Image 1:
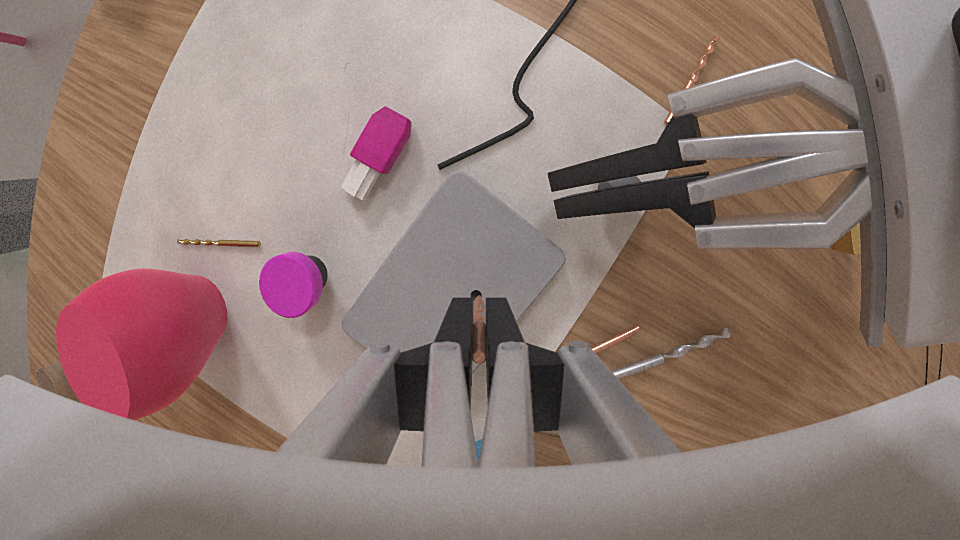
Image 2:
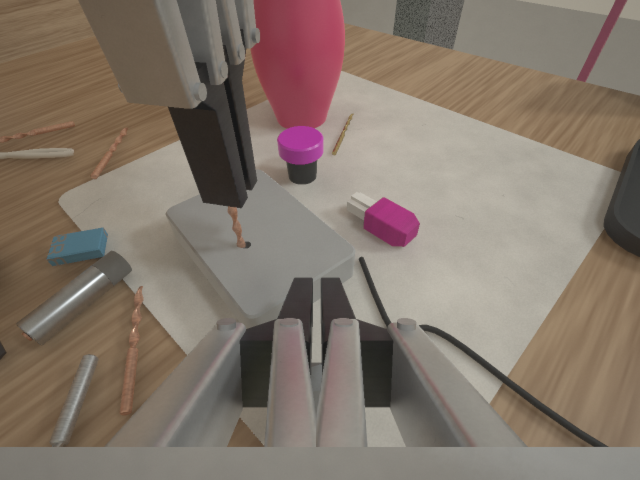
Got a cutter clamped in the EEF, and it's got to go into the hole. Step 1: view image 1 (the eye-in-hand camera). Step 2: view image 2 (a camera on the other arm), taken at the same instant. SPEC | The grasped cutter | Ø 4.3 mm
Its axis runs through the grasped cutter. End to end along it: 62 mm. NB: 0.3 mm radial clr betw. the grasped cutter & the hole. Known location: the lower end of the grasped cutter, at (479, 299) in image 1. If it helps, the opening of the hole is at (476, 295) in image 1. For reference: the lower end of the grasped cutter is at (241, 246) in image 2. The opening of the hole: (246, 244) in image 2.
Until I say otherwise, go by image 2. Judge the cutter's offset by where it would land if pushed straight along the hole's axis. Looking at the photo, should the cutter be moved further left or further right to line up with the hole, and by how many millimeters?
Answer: Further right, 2.4 mm
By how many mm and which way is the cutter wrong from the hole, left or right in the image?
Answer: 2.4 mm left
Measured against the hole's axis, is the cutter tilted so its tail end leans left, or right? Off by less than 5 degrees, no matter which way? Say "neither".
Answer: neither
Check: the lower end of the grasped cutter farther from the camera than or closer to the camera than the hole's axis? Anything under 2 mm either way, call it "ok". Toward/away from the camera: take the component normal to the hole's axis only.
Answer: ok
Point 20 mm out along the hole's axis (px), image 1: (475, 308)
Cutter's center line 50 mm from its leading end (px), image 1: (479, 342)
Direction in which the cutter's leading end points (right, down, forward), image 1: [0.00, -0.20, 0.98]
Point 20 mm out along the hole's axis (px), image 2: (238, 214)
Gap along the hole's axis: 0.1 mm
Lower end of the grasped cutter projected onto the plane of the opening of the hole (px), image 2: (241, 246)
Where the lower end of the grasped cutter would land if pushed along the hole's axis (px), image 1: (479, 299)
